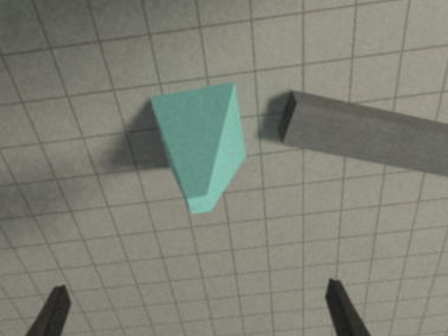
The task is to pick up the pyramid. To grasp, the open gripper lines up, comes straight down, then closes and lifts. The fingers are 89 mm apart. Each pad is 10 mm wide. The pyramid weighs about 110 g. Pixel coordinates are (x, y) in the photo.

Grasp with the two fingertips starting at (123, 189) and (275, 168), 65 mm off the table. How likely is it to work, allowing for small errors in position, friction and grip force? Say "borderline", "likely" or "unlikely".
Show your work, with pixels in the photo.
Way in: clear.
The fingers overlap it by 25 mm from their tips.
Width at the pads: 23 mm
Once gripped, the pads press on it about 15° from head-on.
Weight: about 110 g
Center of mass: (199, 146), 1 mm horizontally from the middle of where it's gripped
The pads can hold that.
Answer: likely
